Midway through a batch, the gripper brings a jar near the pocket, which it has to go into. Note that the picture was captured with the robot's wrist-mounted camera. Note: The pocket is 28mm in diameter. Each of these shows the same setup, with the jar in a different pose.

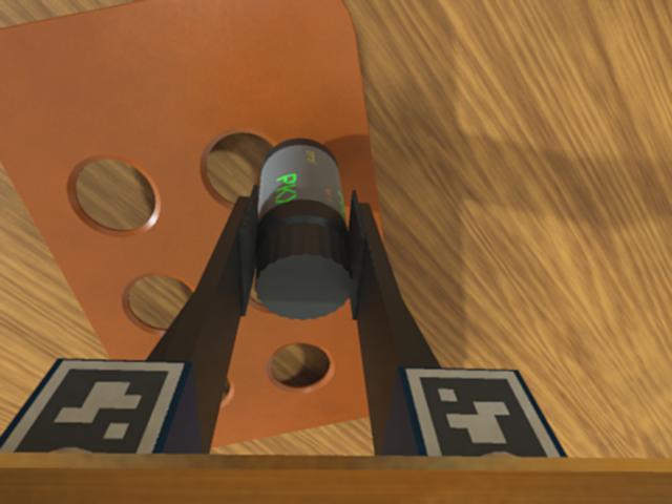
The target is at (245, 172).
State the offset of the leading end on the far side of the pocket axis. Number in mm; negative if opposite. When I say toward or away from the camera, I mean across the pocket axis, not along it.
-5.7

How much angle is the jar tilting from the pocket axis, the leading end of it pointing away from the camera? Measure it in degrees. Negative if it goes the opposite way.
-15

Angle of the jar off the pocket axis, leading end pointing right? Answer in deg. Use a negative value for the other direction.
-2

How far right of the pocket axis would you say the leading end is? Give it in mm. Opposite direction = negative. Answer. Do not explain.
19.2
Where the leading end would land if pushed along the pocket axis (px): (300, 164)

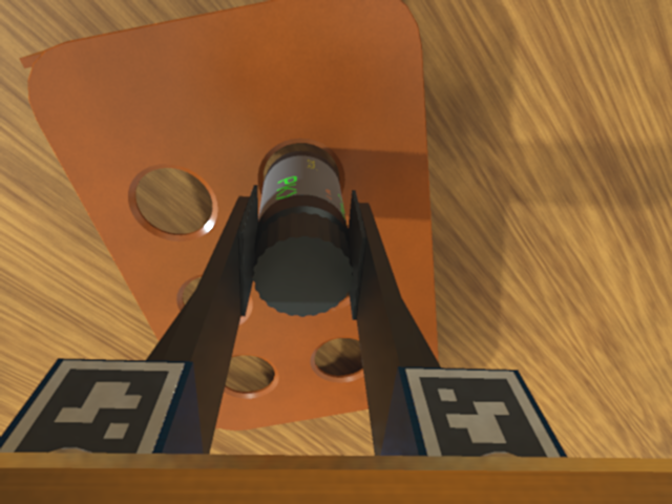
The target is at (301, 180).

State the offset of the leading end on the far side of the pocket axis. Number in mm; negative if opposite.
0.0

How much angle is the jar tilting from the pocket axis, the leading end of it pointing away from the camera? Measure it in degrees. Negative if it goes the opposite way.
0

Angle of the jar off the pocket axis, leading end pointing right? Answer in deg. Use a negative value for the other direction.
0

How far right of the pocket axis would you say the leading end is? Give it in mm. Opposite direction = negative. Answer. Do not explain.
0.0
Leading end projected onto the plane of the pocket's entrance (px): (301, 181)
